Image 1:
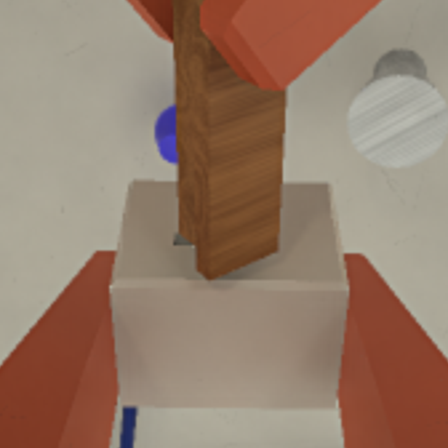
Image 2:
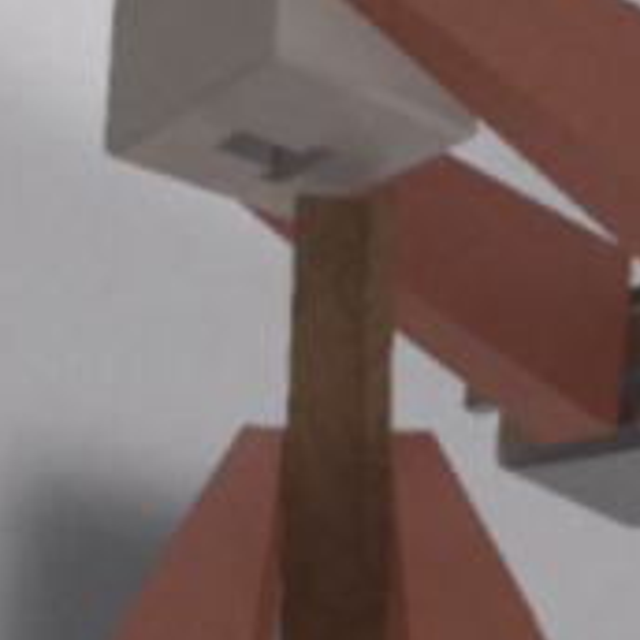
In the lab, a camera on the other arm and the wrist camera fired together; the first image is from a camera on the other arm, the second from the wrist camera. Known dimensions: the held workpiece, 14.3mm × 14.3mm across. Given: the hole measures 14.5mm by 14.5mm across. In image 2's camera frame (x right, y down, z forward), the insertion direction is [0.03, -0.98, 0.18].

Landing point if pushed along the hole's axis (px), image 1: [218, 266]
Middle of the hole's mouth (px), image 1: [215, 223]
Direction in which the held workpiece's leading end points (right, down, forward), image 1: [-0.01, 0.79, 0.61]
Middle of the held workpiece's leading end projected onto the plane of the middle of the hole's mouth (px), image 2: [344, 180]
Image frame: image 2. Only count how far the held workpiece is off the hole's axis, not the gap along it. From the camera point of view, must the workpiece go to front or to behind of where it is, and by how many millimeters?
To front, 7.5 mm
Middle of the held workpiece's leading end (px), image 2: [343, 203]
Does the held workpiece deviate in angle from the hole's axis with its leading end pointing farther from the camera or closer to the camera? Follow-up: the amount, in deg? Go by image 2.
0 degrees
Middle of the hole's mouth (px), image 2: [268, 154]
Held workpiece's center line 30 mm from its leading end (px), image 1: [219, 83]
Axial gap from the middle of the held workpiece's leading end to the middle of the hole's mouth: 3.7 mm
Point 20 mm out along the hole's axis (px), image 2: [263, 290]
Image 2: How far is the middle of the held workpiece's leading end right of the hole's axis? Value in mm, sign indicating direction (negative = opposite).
11.0
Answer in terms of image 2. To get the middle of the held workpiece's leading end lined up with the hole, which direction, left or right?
Left
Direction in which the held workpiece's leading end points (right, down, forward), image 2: [0.03, -0.98, 0.18]
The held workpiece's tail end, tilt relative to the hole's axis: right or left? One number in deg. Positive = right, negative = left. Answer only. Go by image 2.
0
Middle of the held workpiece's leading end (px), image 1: [219, 248]
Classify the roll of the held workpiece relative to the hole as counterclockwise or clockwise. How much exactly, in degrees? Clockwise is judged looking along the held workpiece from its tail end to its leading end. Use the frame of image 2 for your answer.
Counterclockwise, 37 degrees
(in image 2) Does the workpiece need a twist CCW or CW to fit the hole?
It needs a 37° twist CW.
